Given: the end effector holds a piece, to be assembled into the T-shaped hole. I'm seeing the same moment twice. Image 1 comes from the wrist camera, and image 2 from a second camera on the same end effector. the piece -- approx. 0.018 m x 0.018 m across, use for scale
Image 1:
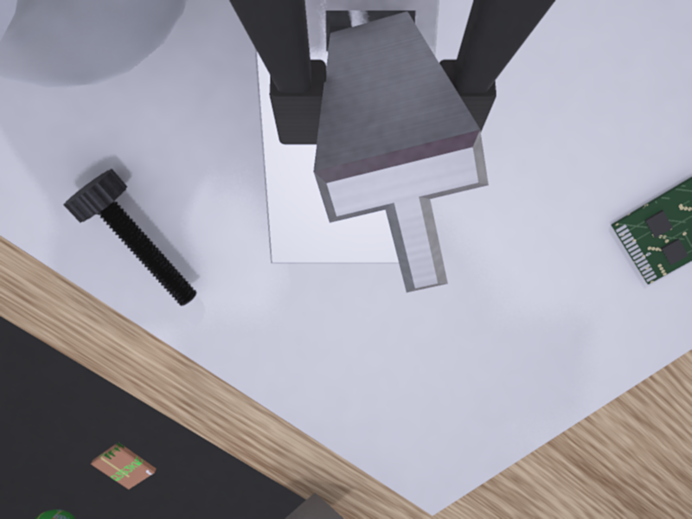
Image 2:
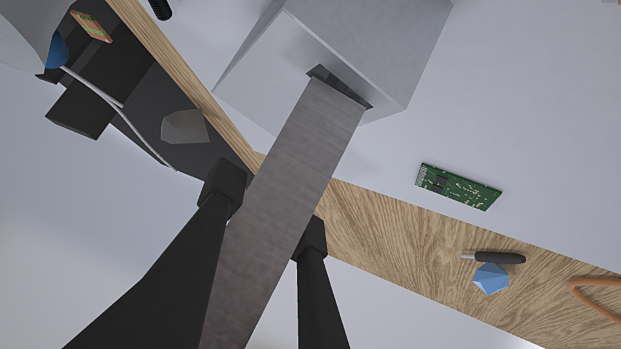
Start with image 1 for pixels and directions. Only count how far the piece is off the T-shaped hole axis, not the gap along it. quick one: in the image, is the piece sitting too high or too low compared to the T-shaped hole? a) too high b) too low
b
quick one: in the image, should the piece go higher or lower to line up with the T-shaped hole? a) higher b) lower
a
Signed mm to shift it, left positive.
1.8 mm
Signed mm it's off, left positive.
-1.8 mm
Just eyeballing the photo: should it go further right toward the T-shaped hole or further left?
It should go further left.
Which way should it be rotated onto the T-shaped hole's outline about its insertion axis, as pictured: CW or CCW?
CW
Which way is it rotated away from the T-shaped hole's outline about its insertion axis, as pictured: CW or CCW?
CCW
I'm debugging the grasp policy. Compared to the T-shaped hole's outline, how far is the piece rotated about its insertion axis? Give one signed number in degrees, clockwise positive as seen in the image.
-15°
